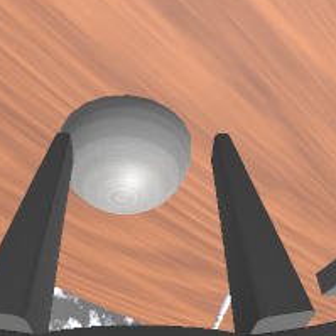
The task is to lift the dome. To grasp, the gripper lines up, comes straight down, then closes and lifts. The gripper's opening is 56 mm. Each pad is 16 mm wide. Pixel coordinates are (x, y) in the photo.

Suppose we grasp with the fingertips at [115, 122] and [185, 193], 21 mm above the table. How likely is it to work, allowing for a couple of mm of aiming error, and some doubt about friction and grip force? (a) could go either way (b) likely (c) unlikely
c
